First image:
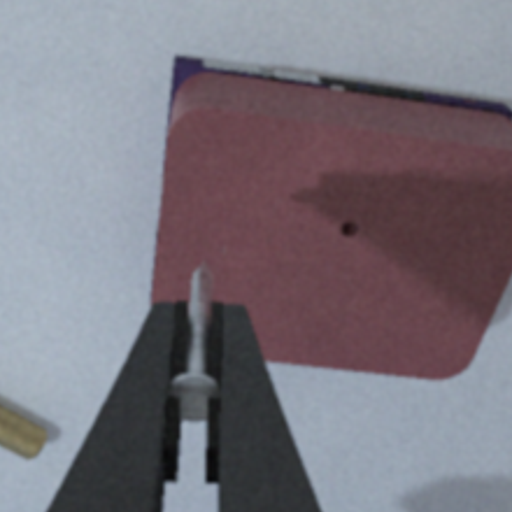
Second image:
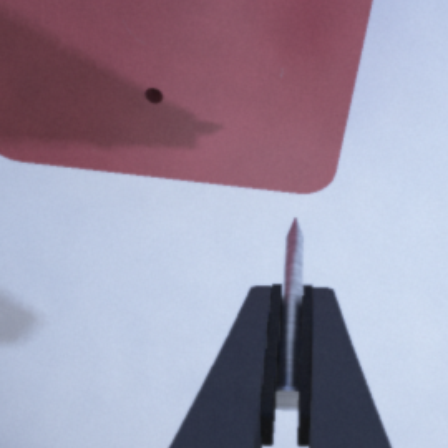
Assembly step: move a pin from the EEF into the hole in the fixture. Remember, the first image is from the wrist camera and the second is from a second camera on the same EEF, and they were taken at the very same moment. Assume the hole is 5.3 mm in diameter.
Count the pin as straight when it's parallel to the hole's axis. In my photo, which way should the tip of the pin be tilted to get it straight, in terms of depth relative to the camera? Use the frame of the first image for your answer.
Toward the camera
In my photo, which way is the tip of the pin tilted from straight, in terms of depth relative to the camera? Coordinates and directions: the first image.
Away from the camera
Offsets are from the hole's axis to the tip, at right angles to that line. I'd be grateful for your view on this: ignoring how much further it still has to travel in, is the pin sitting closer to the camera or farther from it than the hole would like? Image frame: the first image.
closer
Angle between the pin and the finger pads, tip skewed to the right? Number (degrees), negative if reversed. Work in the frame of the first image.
0
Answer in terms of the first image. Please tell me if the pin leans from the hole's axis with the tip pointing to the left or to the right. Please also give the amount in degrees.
Left, 1°
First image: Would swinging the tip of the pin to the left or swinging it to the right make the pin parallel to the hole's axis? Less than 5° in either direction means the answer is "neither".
neither
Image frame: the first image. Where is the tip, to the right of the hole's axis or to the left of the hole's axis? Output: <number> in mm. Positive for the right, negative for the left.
-40.2
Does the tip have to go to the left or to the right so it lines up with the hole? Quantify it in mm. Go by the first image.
Right, 40.2 mm
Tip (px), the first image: [204, 263]
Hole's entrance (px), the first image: [349, 229]
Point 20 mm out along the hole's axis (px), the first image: [359, 266]
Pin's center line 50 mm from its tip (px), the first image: [194, 392]
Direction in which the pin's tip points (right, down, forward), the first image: [0.00, -0.50, 0.87]
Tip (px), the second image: [295, 217]
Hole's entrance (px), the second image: [154, 95]
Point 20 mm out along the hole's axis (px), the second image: [140, 137]
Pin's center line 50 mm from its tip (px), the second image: [288, 392]
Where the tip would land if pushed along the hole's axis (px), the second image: [300, 132]
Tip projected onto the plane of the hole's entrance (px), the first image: [208, 191]
